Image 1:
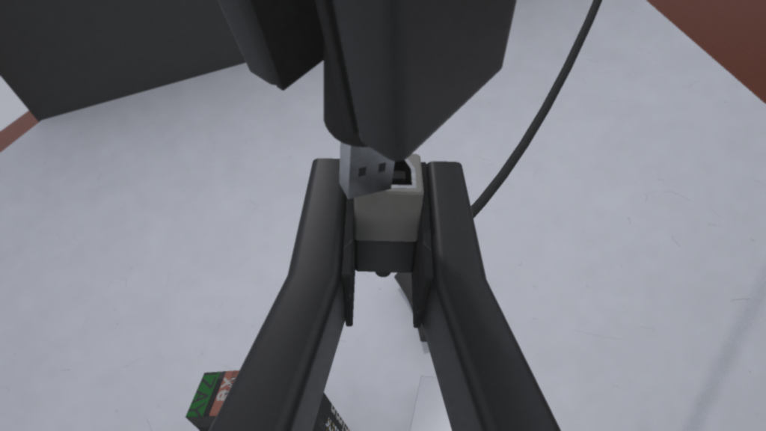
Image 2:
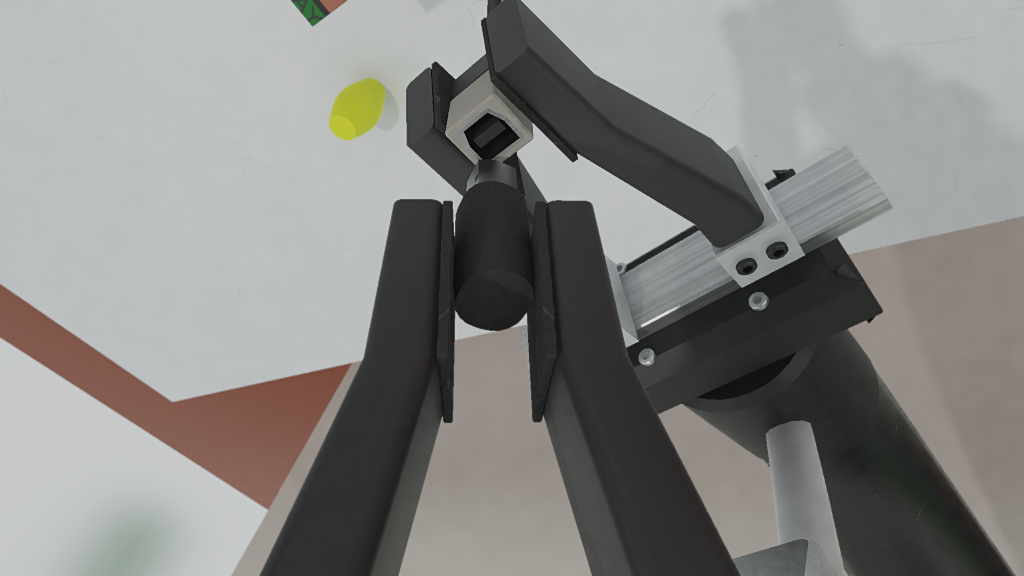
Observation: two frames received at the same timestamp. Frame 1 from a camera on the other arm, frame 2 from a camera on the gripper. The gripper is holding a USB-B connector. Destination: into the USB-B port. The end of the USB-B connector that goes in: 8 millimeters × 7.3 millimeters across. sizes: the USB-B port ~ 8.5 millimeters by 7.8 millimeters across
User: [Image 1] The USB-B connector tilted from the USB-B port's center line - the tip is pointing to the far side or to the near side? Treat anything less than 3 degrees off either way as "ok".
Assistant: ok

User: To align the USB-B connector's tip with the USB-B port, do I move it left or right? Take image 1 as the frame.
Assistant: right

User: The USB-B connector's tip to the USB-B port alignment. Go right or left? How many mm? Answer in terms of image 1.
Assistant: 4.8 mm right

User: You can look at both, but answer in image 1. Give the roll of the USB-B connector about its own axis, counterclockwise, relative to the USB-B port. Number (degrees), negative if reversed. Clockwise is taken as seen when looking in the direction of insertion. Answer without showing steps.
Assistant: +24

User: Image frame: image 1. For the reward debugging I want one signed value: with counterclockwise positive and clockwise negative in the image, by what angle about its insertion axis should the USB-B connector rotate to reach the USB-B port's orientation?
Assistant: -24°

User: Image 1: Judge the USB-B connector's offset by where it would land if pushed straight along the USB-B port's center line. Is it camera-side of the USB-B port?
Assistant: Yes.

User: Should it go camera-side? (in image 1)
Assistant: No.
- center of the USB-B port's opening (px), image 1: (388, 171)
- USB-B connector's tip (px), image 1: (361, 181)
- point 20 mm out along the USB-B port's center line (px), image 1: (394, 74)
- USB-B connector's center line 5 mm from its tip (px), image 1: (363, 159)
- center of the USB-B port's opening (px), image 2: (489, 136)
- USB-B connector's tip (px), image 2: (489, 177)
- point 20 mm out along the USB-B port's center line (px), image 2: (486, 195)
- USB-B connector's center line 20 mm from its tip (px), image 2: (491, 237)
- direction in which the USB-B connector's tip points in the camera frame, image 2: [-0.03, -0.64, 0.77]
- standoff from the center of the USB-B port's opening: 2.2 mm
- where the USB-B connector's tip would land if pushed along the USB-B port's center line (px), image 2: (490, 171)
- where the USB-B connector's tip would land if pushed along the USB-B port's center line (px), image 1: (361, 191)

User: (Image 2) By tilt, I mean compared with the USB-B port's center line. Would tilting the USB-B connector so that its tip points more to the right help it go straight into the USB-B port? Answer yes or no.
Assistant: yes
